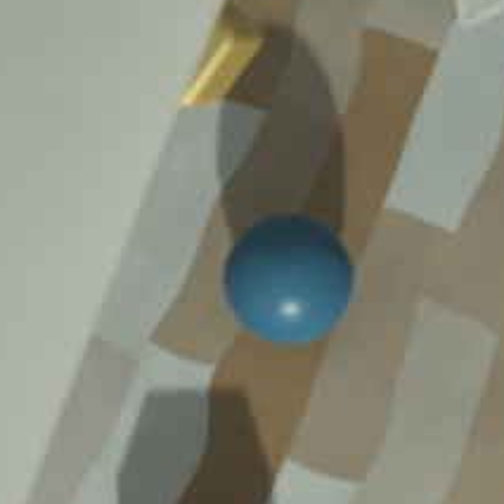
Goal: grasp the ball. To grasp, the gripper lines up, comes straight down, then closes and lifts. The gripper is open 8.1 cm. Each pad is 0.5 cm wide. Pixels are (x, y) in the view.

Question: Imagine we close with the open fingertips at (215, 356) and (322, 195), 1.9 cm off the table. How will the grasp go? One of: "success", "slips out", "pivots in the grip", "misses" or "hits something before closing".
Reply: success
